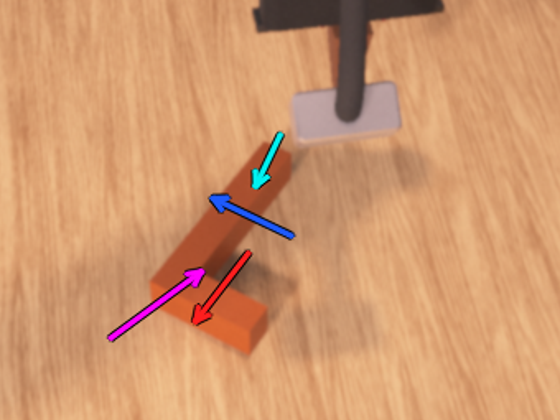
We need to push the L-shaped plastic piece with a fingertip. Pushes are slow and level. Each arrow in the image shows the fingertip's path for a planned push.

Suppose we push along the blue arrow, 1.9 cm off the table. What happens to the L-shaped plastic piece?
It slides, and turns counterclockwise by about 25° (seen from above).
